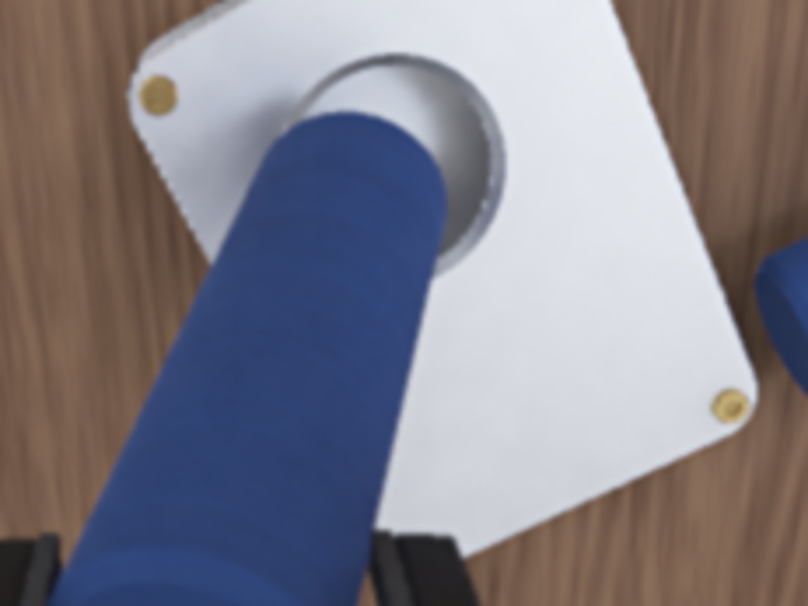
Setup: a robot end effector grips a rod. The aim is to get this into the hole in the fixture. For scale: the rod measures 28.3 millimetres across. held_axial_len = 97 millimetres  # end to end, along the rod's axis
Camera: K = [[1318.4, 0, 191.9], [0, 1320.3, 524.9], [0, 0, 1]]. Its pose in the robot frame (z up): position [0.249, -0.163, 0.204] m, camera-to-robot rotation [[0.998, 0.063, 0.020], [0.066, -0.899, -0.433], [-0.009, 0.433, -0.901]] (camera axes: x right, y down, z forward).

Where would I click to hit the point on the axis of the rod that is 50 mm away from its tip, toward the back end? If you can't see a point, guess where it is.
(283, 391)

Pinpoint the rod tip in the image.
(351, 198)

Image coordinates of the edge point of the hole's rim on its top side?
(396, 66)

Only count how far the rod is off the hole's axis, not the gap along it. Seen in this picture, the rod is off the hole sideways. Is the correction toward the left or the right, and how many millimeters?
Toward the right, 7.4 mm

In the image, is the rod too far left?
Yes

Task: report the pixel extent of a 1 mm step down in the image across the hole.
6.5

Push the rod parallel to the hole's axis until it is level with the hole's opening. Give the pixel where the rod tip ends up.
(341, 178)

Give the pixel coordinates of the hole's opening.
(389, 176)

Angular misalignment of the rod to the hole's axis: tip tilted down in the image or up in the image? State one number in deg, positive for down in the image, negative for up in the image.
-14.8

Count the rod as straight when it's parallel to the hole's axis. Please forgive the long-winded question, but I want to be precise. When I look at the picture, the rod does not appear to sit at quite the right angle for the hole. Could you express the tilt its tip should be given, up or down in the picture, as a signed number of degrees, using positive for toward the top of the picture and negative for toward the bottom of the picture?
-14.8°

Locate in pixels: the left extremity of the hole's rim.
(285, 176)

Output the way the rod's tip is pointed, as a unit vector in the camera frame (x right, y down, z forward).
[0.25, -0.63, 0.73]

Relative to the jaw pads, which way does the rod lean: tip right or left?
Right

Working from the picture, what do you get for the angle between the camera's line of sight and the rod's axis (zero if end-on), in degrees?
27.6 degrees

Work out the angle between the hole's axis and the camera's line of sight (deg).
13.3 degrees

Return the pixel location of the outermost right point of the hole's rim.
(493, 176)

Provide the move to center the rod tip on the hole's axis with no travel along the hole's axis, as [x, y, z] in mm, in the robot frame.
[7.4, 0.8, 0.0]

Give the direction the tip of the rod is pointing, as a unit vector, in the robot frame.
[0.22, 0.27, -0.94]

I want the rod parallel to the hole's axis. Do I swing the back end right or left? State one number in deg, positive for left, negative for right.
-13.8

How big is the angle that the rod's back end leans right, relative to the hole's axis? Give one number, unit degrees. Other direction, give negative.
-13.8

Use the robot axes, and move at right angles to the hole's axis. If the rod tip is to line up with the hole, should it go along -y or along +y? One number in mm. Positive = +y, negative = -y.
0.8
